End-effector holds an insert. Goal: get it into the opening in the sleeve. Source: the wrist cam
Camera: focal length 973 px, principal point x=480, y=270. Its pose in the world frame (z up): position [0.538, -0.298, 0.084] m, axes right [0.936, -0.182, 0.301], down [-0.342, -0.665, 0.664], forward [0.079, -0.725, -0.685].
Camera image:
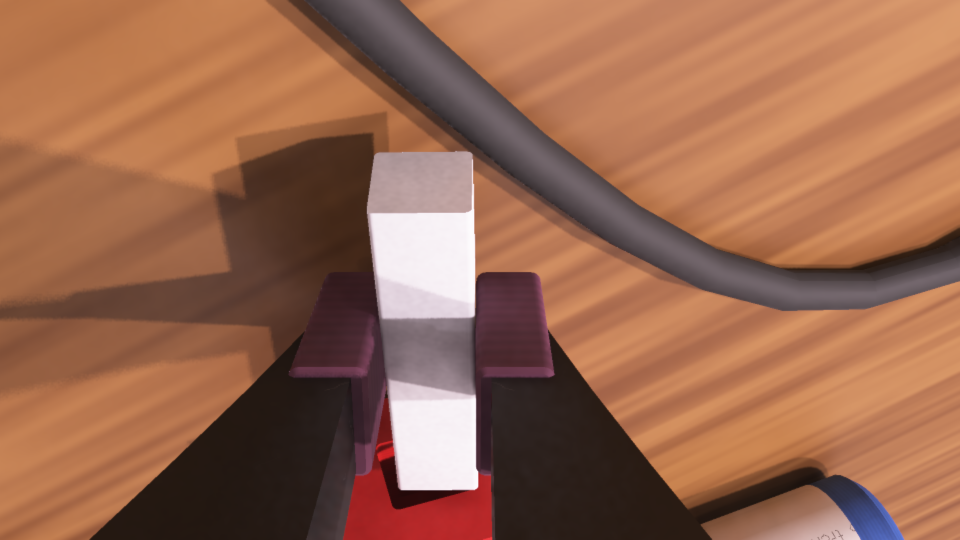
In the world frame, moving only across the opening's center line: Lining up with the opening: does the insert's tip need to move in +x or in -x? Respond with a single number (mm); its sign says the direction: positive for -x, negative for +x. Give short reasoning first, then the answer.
Move right ≈ -2.1 mm, along [0.96, -0.18, 0.21]
Move away from the camera ≈ 0.2 mm, along [0.21, -0.04, -0.98]
x: -2.1 × 0.96 + 0.2 × 0.21 = -2.0 mm
Answer: 2.0
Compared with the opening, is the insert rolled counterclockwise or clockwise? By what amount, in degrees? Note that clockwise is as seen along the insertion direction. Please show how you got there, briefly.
Across its tip, its midline runs from x=400, y=457 to x=478, y=457
Matched to the opening, that would run from x=401, y=467 to x=476, y=447
So it's rolled about 17° clockwise
Answer: Clockwise, 17 degrees
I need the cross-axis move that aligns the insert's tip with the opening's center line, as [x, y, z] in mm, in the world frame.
[-1.9, 0.4, -0.6]
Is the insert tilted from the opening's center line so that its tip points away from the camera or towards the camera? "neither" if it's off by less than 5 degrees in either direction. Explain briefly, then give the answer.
If it were straight, the insert would be seen about 35° from end-on
It's seen about 37° from end-on
Its tail end leans 37 - 35 = 2° away from the camera, so its tip points towards the camera
Answer: neither
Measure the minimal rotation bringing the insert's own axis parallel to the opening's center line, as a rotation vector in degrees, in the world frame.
[2, 0, 0]
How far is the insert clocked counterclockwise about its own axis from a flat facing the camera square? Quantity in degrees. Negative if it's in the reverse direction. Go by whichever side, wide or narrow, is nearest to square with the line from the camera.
-5
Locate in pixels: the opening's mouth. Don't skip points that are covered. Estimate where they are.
x=423, y=466
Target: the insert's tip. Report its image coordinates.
x=439, y=457
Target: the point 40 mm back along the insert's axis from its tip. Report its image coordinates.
x=422, y=204
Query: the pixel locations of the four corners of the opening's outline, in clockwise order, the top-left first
x=374, y=445, x=450, y=425, x=474, y=489, x=393, y=511
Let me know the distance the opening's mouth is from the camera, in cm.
12.6 cm
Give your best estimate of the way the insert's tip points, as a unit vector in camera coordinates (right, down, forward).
[0.01, 0.74, 0.67]
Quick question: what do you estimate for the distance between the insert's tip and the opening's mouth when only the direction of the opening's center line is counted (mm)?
2.0 mm
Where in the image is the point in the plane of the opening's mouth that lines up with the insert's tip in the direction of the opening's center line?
x=439, y=466
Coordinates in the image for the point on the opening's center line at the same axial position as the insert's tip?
x=422, y=457
